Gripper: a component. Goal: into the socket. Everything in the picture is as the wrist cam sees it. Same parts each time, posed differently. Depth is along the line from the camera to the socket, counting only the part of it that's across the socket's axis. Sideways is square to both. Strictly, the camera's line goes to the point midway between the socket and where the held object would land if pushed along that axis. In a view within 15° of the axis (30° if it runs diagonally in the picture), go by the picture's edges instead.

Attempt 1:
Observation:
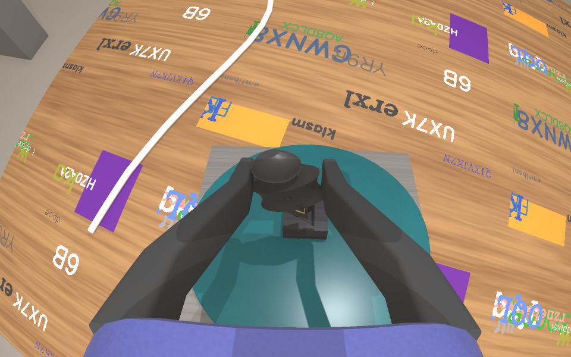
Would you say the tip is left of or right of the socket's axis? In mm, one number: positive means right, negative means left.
-3.8
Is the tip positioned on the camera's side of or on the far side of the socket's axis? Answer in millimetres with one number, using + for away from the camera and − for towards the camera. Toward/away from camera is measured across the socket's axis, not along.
-10.5
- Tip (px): [299, 207]
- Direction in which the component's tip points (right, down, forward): [0.32, 0.58, 0.75]

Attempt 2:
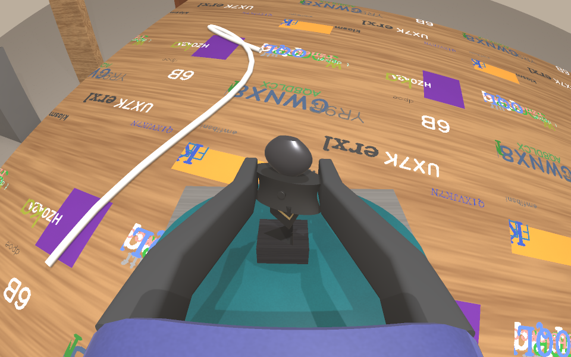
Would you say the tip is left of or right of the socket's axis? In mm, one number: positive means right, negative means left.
1.8
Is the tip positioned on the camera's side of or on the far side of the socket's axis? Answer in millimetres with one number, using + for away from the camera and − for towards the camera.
0.1
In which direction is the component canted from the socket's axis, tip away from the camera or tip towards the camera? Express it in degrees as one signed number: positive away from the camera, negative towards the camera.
0
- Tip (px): [287, 217]
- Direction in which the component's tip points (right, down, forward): [-0.01, 0.85, 0.53]

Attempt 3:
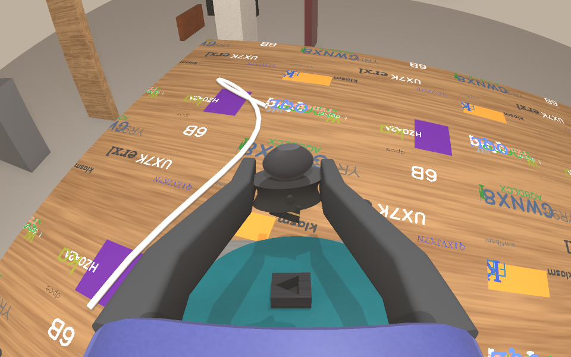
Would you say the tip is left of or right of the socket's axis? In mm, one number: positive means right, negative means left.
-1.5
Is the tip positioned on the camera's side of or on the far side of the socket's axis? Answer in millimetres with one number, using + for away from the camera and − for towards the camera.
-10.0
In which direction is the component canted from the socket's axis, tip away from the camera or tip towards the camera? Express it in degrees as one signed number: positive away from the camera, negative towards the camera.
17
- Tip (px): [287, 212]
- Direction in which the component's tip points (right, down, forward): [-0.01, 0.71, 0.71]

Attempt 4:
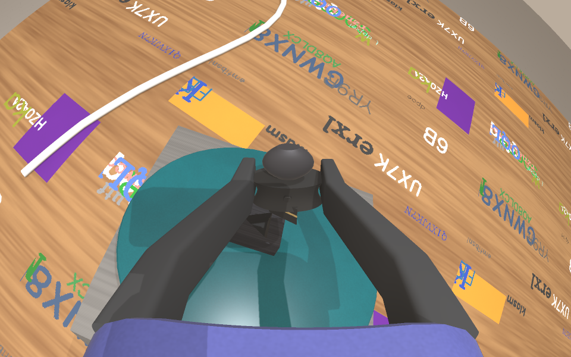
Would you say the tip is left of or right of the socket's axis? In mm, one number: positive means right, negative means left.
9.7
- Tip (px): [287, 212]
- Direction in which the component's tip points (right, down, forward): [-0.01, 0.71, 0.71]
